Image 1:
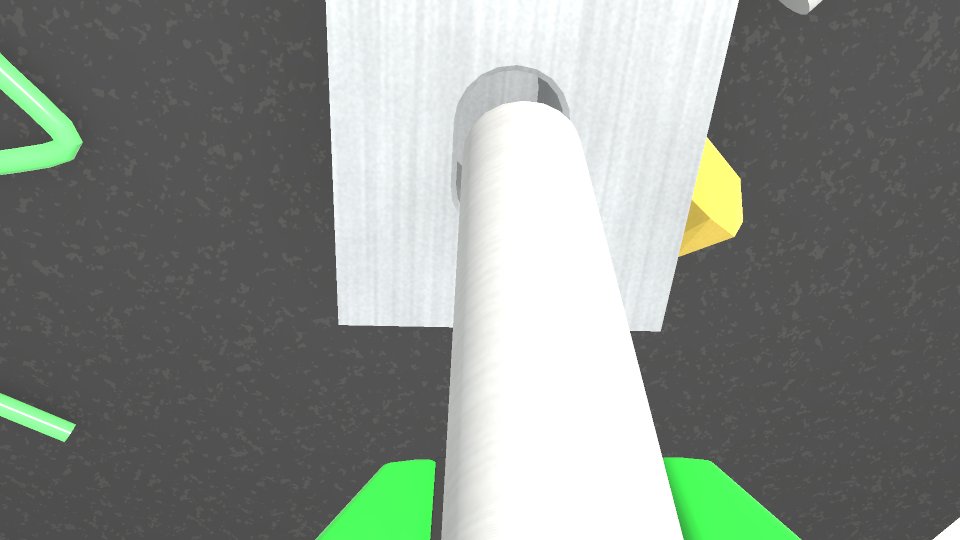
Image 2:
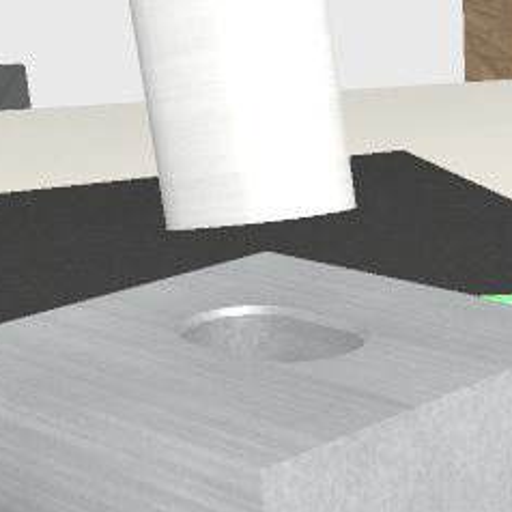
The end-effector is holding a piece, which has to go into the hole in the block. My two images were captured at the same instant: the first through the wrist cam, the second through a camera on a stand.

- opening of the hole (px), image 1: (509, 157)
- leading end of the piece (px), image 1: (521, 189)
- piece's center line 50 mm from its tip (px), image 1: (546, 477)
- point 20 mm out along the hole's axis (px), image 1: (524, 200)
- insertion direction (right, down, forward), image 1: [-0.07, -0.47, 0.88]
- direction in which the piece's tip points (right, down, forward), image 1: [0.01, -0.62, 0.79]
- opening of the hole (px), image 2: (270, 332)
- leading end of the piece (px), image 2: (260, 218)
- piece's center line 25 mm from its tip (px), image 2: (230, 23)
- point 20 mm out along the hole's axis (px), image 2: (258, 186)
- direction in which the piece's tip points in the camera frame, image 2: [0.12, 0.96, 0.25]
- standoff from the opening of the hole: 15.7 mm
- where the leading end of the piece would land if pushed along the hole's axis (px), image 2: (269, 332)
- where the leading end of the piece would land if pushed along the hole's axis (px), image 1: (509, 157)
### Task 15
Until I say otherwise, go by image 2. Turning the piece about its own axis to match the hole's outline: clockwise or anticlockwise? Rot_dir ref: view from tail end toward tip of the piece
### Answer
clockwise
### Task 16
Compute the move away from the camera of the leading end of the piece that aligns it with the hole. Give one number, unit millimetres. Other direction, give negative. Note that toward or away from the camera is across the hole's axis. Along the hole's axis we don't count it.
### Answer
0.0
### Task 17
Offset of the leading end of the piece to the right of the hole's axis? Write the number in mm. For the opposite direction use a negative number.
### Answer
-0.1
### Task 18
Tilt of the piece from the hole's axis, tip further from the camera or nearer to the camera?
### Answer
nearer
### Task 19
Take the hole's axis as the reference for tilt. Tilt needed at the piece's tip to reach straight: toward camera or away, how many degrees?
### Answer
Away, 10.2°
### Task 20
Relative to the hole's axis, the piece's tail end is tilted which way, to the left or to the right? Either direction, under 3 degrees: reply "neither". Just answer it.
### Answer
left
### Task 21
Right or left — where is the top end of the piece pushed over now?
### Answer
It is pushed over to the left.
